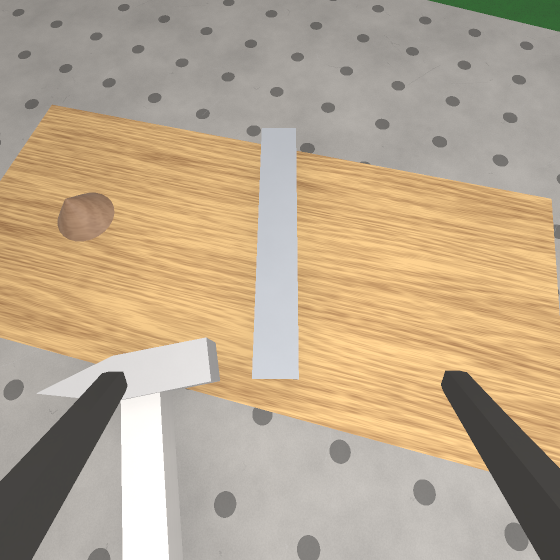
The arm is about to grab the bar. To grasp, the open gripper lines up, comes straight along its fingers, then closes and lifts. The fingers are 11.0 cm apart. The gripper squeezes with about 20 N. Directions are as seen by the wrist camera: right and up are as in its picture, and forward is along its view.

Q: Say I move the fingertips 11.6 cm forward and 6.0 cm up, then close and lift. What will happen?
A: It's held firmly, and lifts cleanly.
